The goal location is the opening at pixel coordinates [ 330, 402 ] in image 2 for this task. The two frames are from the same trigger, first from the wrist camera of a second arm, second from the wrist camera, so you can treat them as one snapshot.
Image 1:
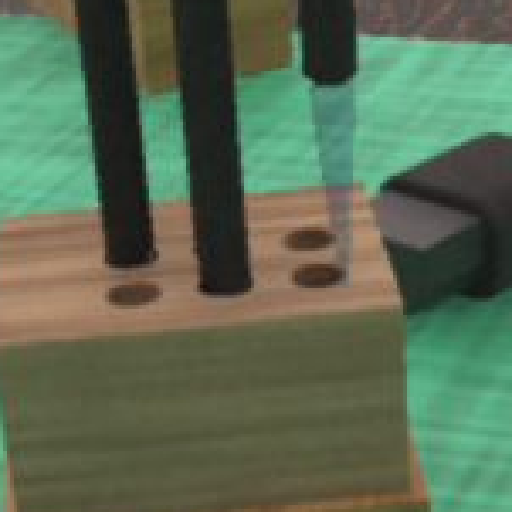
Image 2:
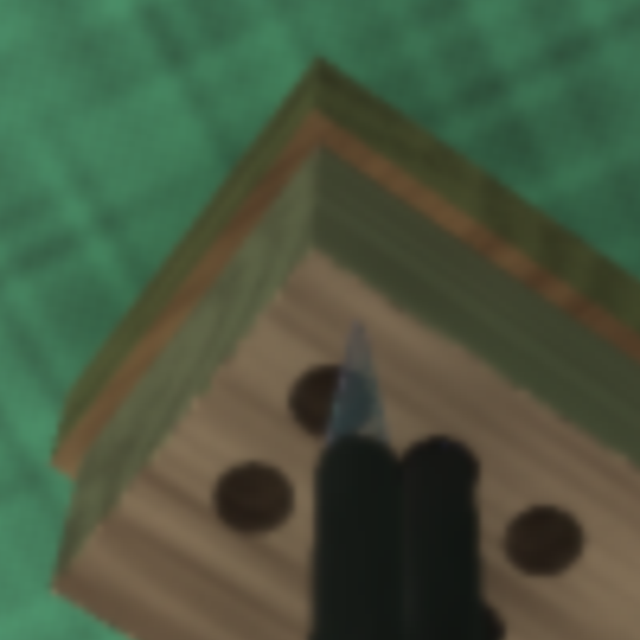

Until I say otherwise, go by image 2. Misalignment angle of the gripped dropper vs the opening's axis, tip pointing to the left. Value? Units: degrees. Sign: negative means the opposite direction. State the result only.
0
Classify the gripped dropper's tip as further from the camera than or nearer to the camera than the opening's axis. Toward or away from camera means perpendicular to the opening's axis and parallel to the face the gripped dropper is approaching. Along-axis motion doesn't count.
nearer
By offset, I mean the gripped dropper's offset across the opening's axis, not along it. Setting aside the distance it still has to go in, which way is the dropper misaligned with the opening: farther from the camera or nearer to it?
Nearer
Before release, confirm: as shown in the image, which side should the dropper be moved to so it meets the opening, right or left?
Left
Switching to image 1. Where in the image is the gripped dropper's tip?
(344, 283)
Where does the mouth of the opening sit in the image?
(317, 276)
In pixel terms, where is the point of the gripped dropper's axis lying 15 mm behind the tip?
(336, 155)
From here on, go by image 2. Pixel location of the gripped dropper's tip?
(358, 328)
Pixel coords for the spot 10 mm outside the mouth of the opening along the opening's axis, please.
(328, 458)
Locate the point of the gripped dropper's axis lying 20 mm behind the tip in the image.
(358, 444)
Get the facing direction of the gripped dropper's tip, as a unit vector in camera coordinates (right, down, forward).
[-0.01, -0.48, 0.88]
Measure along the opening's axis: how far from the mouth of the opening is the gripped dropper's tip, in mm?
2 mm
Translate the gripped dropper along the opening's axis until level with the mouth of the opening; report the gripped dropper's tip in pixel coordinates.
(358, 318)
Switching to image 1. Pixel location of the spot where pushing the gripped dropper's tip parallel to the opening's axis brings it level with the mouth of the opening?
(345, 299)
